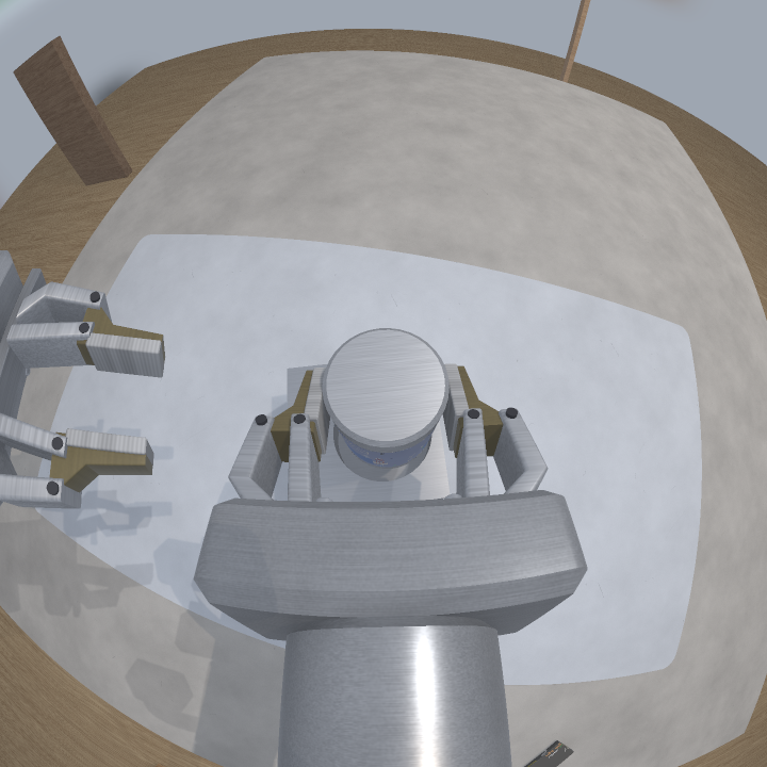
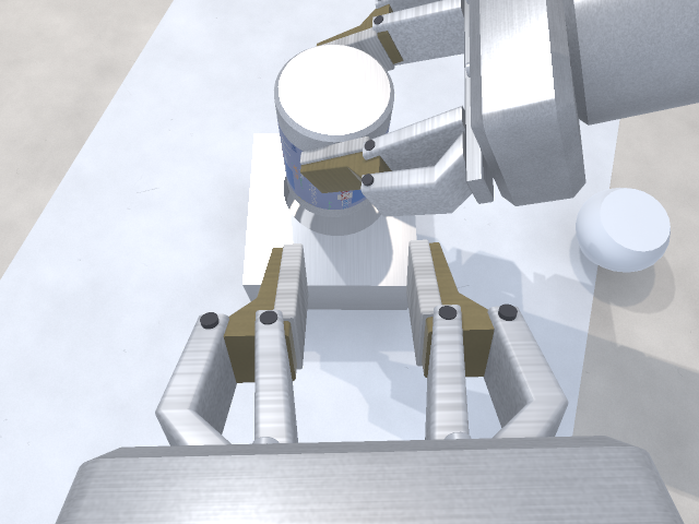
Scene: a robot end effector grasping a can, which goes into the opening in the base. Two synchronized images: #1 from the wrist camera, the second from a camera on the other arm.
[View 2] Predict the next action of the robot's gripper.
It's lined up and straight, so slide it straight in.
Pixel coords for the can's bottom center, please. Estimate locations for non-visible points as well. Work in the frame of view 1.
[386, 426]
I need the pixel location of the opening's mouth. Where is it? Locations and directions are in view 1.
[382, 432]
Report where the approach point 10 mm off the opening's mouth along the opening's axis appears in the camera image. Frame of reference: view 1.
[382, 428]
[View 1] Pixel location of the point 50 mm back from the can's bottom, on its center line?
[386, 399]
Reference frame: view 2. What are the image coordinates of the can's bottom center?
[333, 177]
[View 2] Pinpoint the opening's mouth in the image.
[336, 187]
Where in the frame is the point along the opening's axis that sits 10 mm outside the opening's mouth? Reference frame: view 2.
[336, 178]
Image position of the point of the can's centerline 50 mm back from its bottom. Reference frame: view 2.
[334, 120]
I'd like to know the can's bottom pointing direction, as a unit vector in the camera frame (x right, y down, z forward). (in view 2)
[-0.04, 0.36, 0.93]
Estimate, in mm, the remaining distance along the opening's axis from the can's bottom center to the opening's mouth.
6.0 mm
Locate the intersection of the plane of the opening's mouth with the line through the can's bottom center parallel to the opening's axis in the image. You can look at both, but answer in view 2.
[333, 183]
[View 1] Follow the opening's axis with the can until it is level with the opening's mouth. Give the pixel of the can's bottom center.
[386, 428]
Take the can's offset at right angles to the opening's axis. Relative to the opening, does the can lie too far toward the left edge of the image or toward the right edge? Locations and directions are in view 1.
It lies too far toward the right edge.
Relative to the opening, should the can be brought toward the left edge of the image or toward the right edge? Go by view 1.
It should be brought toward the left edge.
